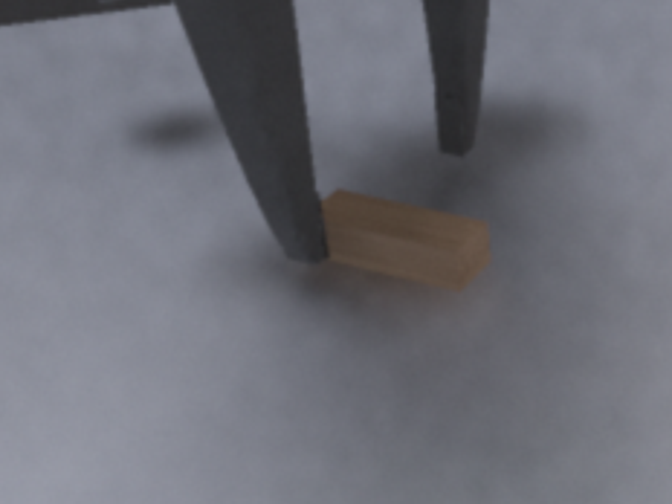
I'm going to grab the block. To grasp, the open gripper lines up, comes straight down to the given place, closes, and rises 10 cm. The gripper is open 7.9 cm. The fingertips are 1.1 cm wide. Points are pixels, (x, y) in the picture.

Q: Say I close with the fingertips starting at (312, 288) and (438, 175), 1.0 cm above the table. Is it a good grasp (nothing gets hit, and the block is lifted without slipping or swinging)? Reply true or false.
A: true
